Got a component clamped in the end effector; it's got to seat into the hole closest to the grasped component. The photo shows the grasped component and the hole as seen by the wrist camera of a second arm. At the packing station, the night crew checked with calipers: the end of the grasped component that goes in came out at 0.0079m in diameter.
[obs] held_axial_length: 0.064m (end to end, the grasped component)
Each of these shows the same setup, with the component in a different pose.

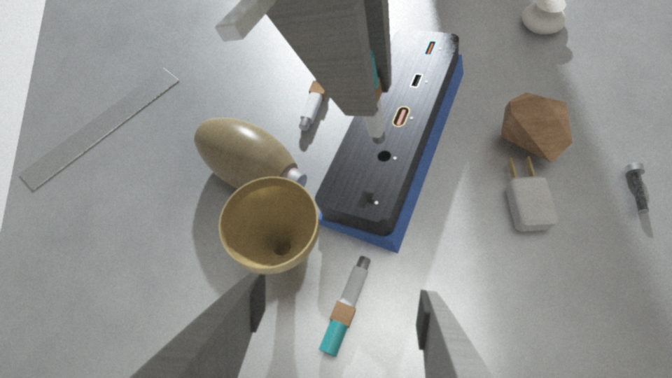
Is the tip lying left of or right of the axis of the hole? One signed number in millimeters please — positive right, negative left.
-1
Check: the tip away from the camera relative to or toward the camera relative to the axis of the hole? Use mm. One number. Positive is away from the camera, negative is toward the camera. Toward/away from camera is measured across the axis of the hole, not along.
-5
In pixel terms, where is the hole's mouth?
[384, 156]

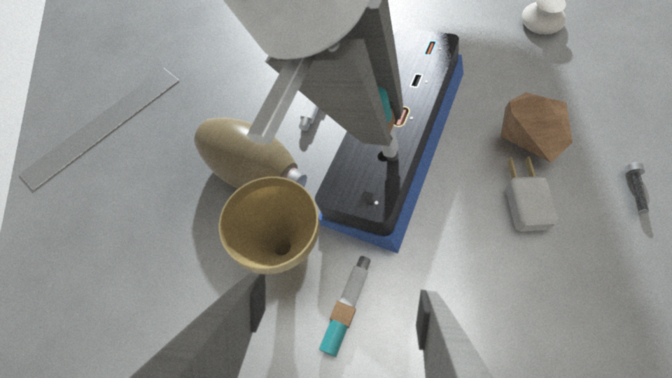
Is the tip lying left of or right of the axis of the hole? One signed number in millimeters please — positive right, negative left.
5
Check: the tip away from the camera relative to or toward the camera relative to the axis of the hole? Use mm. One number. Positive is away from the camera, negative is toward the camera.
-3
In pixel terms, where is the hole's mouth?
[384, 156]

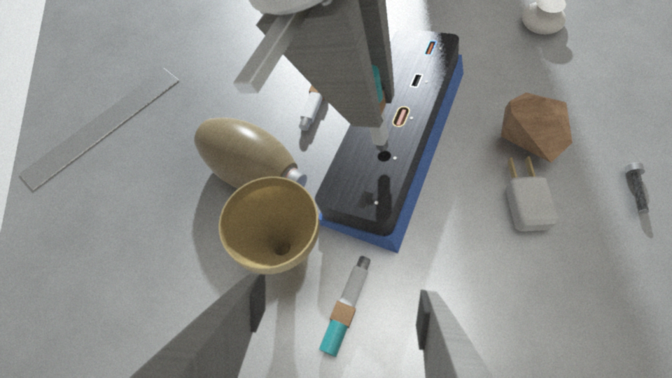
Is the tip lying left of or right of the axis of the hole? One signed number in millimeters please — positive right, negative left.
0
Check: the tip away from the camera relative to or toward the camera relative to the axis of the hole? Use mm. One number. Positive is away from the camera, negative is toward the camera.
0
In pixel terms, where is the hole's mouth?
[384, 156]
